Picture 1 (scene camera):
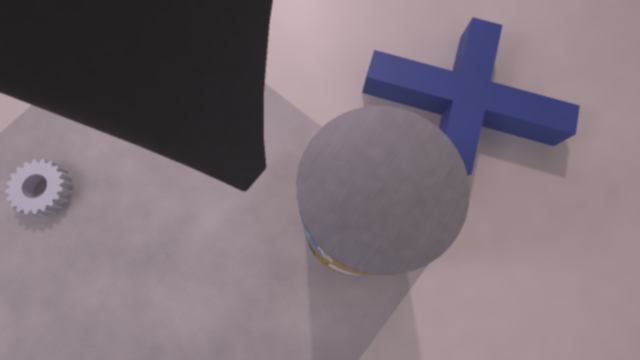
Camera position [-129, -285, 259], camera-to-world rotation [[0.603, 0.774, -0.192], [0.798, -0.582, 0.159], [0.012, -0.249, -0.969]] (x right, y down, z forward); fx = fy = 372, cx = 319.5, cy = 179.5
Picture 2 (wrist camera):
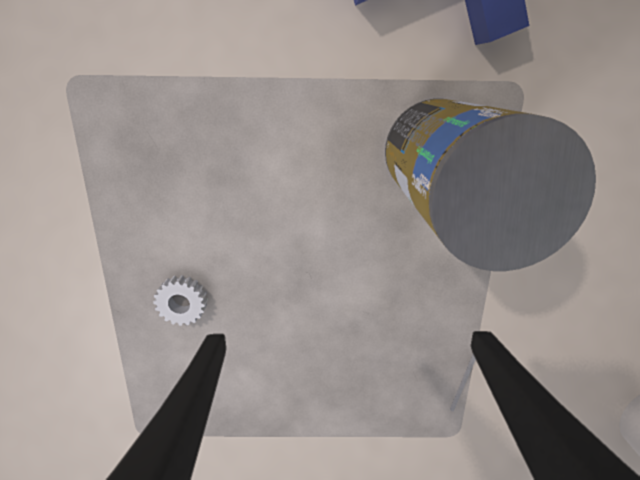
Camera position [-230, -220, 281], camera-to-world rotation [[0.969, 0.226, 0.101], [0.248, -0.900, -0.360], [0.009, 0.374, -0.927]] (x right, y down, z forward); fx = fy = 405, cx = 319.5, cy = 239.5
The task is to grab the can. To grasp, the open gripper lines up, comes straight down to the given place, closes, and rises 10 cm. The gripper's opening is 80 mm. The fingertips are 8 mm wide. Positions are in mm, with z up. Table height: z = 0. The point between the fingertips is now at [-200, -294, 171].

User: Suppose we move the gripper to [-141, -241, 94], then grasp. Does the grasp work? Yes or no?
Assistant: Yes
